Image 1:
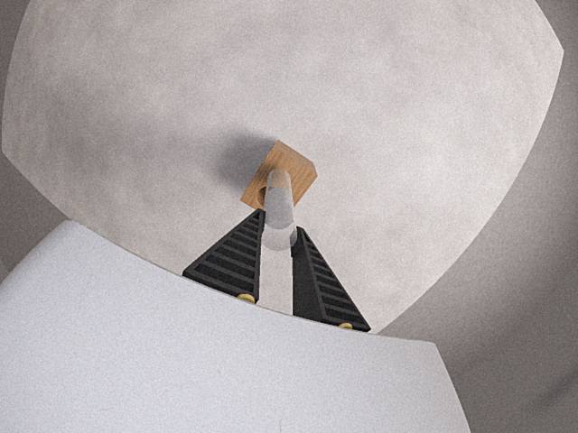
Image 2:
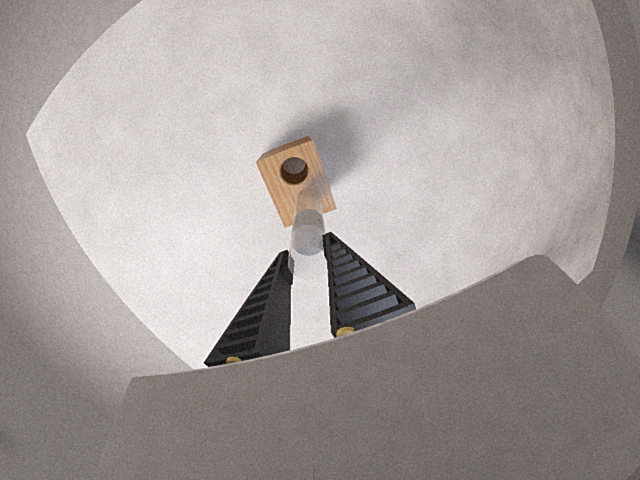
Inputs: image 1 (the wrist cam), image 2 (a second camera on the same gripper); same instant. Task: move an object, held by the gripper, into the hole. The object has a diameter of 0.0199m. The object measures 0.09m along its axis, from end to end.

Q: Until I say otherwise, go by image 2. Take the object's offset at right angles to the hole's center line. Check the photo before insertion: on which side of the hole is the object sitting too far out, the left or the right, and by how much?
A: The right, 11 mm
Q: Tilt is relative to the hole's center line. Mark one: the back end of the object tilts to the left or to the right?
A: left
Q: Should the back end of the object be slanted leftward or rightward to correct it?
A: It should be slanted rightward.
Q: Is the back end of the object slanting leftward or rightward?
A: It slants leftward.
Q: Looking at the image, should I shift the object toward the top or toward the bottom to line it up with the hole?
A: Shift it toward the top of the image.
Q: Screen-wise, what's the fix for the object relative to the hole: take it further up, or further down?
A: Take it further up on the screen.
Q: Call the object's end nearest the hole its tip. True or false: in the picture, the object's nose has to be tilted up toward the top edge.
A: False
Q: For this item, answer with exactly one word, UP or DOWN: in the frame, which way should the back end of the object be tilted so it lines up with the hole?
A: UP
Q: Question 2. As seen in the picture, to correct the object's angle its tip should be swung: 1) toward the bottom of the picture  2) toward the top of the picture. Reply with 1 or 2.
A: 1
